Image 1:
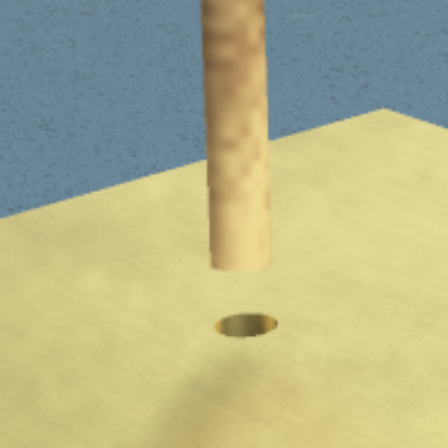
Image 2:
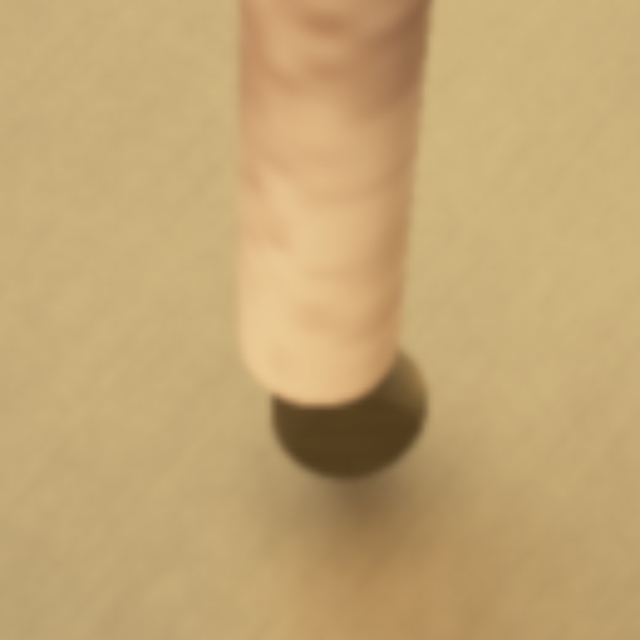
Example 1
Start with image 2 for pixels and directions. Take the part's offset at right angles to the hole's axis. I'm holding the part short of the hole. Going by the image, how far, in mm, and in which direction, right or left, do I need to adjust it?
0.6 mm, right
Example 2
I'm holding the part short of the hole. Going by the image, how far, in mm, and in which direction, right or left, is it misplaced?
0.6 mm, left
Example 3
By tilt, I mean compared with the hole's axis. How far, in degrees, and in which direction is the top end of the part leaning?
8° to the right
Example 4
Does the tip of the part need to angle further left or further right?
Further right
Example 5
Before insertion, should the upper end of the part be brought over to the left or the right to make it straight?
left
